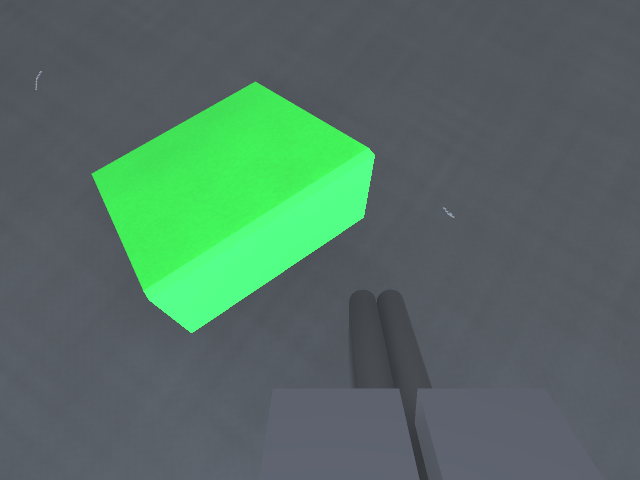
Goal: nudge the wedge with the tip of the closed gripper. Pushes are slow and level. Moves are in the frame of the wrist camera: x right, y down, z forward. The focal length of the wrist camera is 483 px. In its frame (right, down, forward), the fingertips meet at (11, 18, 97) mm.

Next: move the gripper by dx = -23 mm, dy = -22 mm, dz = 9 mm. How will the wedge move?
It slides along with almost no turn.
